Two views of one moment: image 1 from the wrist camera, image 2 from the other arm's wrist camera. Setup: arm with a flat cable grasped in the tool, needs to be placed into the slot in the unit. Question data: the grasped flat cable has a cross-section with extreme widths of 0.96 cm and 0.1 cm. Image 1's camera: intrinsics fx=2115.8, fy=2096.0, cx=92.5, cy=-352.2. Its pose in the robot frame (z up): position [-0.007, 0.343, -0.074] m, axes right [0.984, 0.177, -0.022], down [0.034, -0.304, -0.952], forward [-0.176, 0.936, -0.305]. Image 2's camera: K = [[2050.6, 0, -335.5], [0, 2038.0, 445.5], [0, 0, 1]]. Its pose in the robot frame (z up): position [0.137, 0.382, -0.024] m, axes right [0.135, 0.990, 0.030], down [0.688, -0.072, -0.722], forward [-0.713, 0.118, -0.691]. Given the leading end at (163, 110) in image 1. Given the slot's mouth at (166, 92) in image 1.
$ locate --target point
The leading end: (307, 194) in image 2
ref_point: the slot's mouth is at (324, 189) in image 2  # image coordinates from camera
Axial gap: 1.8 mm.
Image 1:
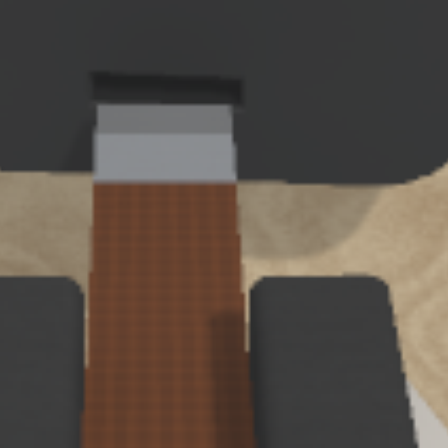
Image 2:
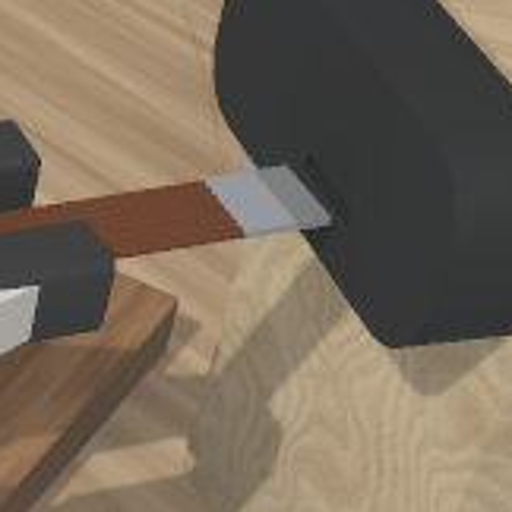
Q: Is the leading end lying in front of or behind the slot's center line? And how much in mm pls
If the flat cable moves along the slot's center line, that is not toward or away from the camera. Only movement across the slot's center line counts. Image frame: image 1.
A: behind, 0.5 mm
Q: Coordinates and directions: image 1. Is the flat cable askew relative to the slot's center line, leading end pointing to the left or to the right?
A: left
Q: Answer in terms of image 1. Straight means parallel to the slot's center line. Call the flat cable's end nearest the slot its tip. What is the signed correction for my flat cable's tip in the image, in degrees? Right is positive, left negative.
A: 5°
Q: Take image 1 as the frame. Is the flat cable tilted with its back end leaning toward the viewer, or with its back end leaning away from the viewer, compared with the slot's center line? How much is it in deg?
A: toward, 1°
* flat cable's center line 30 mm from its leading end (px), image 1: (167, 371)
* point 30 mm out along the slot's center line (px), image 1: (124, 343)
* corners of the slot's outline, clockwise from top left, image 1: (91, 75), (241, 80), (241, 109), (91, 102)
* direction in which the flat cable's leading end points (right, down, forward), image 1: [0.03, -0.31, 0.95]
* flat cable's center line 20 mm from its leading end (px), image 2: (136, 222)
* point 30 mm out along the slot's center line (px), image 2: (56, 215)
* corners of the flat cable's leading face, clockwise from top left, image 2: (286, 164), (331, 217), (329, 224), (283, 172)
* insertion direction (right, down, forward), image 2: [0.98, -0.11, 0.16]
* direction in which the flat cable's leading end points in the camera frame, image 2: [0.96, -0.18, 0.23]
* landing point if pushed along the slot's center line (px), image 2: (323, 192)
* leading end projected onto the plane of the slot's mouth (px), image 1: (166, 98)
